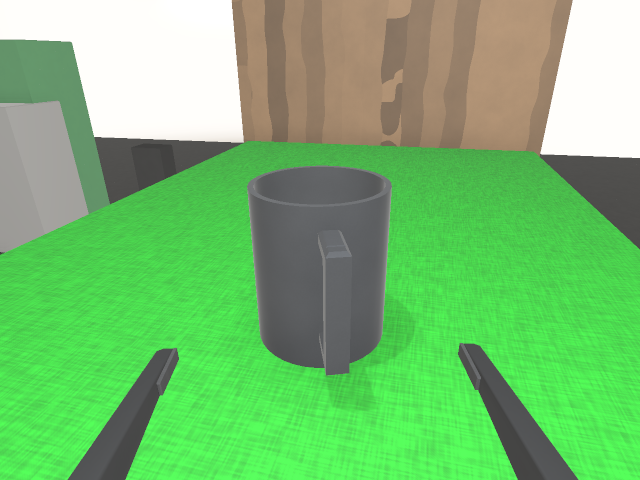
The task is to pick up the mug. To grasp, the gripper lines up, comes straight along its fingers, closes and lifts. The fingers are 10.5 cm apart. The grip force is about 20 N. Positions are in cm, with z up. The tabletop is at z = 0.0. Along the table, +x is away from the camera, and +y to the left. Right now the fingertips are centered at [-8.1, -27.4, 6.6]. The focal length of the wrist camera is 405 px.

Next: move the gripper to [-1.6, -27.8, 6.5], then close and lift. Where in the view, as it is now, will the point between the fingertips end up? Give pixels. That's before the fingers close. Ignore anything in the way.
[325, 268]

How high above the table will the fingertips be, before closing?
6.5 cm

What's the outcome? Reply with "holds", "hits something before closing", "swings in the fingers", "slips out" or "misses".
holds

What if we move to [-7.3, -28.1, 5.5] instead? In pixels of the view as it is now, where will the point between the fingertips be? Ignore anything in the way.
[335, 358]

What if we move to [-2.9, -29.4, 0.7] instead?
[356, 372]

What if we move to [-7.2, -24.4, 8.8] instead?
[237, 287]

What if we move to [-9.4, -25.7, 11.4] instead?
[259, 249]
